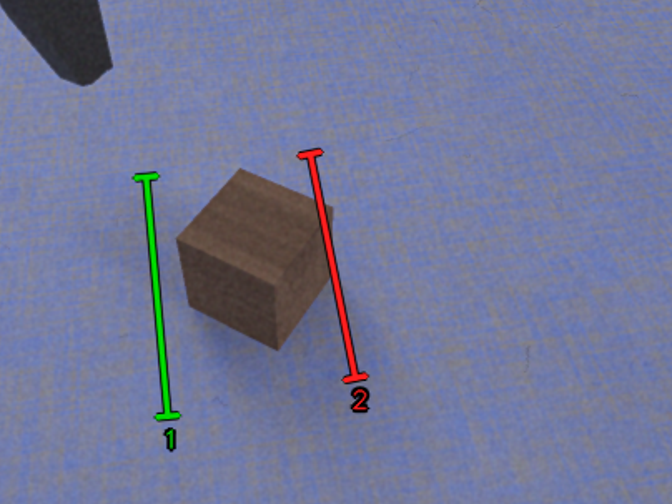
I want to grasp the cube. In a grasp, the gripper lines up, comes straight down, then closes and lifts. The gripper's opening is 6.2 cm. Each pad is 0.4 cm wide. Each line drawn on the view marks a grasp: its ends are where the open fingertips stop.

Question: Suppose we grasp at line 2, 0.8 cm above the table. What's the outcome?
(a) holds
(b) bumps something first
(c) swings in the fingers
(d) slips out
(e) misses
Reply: d
